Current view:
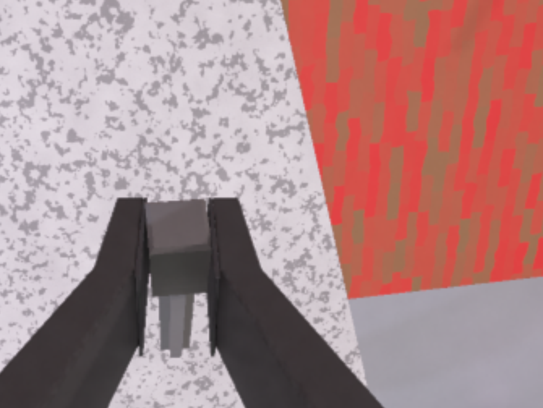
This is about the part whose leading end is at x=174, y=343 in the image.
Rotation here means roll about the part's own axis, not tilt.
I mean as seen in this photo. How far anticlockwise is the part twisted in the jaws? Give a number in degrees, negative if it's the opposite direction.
6
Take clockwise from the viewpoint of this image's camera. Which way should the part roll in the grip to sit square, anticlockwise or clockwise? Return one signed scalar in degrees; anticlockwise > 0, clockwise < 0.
-6
